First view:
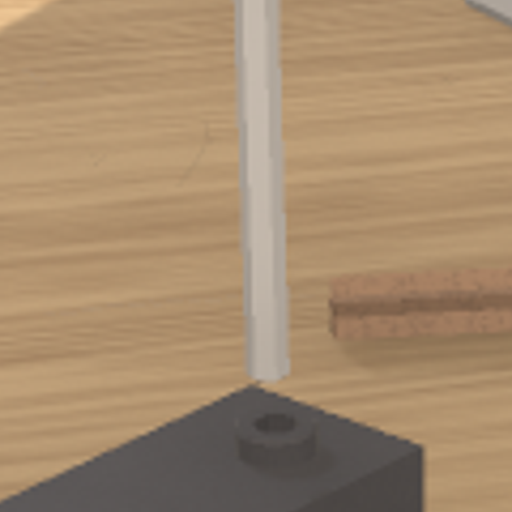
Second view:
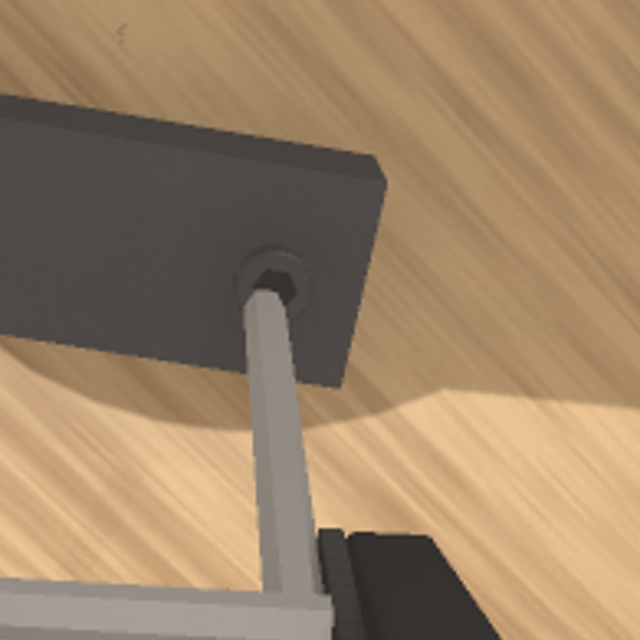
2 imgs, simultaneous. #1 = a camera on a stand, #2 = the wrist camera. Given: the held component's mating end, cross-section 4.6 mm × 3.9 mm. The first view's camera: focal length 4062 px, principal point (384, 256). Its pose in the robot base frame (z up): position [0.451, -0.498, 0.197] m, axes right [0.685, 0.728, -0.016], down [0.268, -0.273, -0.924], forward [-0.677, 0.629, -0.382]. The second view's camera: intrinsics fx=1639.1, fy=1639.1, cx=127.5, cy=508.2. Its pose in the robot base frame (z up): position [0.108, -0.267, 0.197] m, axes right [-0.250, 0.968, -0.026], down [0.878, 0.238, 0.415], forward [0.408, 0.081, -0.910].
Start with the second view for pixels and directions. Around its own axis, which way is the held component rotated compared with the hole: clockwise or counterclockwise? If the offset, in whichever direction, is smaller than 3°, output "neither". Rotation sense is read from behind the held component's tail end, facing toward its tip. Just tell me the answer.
counterclockwise
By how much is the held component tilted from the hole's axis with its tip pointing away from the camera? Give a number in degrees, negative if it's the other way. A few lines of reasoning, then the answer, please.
If it were straight, the held component would be seen about 18° from end-on
It's seen about 18° from end-on
Its tail end leans 18 - 18 = 0°
So: 0
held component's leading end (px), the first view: (267, 375)
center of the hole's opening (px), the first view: (276, 423)
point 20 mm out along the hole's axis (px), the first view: (271, 248)
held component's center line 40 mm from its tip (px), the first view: (256, 15)
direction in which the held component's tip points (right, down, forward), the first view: [0.02, 0.92, 0.40]
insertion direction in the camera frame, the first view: [0.02, 0.92, 0.38]
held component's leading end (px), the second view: (264, 307)
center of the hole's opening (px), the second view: (274, 290)
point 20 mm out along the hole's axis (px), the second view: (285, 347)
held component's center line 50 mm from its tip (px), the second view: (283, 496)
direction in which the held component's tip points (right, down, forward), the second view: [0.04, -0.42, 0.91]
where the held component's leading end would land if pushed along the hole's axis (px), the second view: (261, 290)
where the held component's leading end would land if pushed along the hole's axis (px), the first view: (269, 428)
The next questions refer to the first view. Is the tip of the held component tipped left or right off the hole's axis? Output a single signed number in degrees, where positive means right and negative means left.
0
